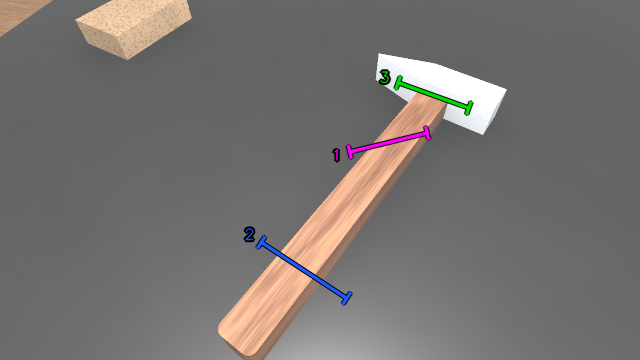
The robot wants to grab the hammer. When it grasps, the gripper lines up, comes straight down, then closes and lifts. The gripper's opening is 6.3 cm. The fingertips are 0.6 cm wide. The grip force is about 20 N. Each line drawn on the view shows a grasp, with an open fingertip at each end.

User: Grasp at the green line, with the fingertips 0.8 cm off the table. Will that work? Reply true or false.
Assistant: false
